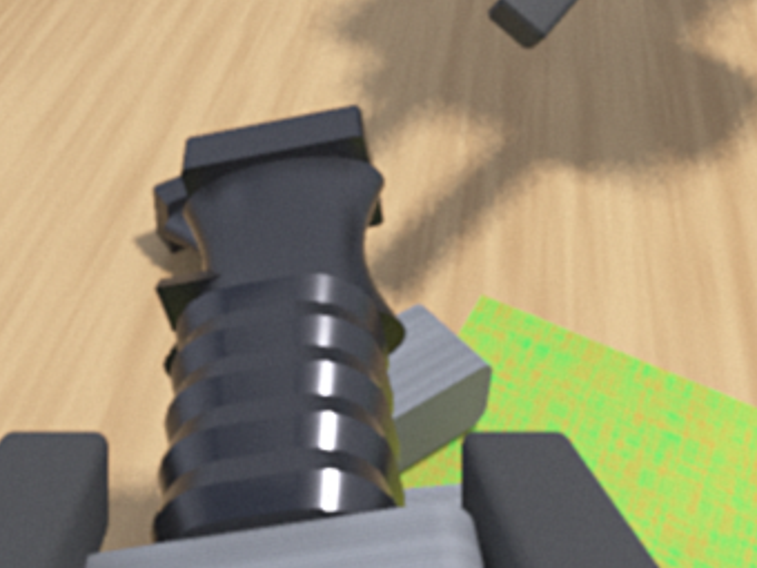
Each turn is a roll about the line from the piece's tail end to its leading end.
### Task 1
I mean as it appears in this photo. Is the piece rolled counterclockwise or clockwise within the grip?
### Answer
Counterclockwise
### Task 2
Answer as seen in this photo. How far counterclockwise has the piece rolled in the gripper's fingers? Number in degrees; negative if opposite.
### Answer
13
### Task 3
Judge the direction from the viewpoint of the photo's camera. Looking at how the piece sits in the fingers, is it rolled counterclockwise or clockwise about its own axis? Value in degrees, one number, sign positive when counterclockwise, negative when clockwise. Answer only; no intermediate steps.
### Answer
13
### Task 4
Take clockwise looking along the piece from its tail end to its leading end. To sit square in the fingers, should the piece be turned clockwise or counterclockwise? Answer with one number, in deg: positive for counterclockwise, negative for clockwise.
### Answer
-13
